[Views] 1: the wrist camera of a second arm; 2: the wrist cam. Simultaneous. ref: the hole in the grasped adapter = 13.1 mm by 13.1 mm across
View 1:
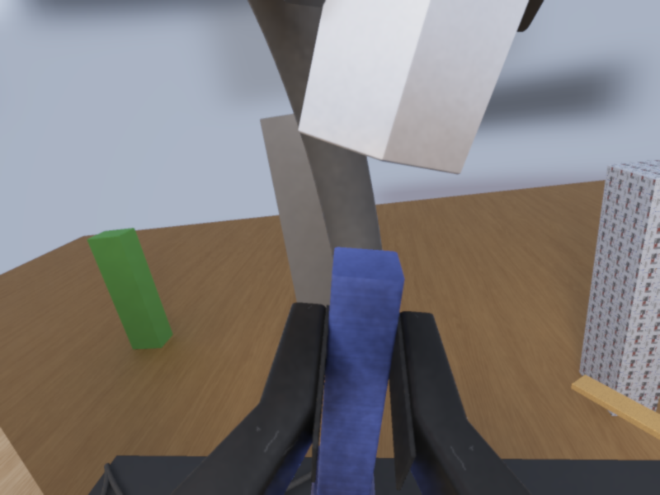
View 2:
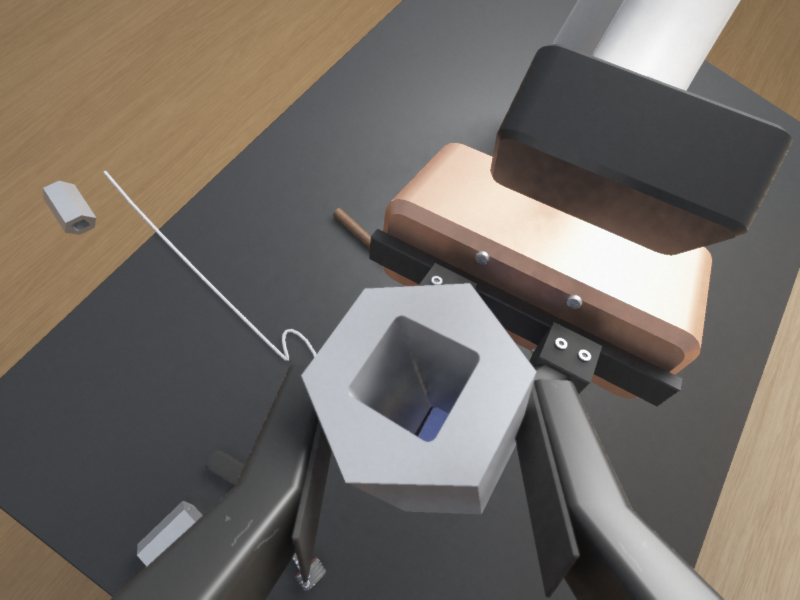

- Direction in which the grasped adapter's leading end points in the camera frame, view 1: [-0.24, 0.89, 0.39]
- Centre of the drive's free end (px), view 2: (444, 439)
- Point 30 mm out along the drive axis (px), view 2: (456, 420)
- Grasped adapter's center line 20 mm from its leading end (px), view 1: (414, 19)
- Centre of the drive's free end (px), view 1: (366, 262)
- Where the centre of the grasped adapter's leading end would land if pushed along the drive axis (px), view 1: (365, 253)
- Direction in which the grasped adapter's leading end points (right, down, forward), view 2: [0.17, 0.49, 0.85]
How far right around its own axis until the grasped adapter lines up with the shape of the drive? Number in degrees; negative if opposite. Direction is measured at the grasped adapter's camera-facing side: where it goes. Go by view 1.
2
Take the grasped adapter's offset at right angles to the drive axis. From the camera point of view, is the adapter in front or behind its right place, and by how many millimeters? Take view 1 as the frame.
Behind, 4.3 mm
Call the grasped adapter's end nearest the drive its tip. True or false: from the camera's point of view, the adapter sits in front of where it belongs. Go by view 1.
False
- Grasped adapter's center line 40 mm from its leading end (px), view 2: (418, 385)
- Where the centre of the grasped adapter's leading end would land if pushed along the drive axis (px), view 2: (436, 454)
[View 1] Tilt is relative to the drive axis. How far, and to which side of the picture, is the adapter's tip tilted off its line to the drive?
10° to the left
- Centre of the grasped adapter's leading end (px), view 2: (442, 445)
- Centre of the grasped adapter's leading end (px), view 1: (377, 147)
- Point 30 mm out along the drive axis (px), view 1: (386, 88)
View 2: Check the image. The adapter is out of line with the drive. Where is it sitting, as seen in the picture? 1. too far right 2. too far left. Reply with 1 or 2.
2
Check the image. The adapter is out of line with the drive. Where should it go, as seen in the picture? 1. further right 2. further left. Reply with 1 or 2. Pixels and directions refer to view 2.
1
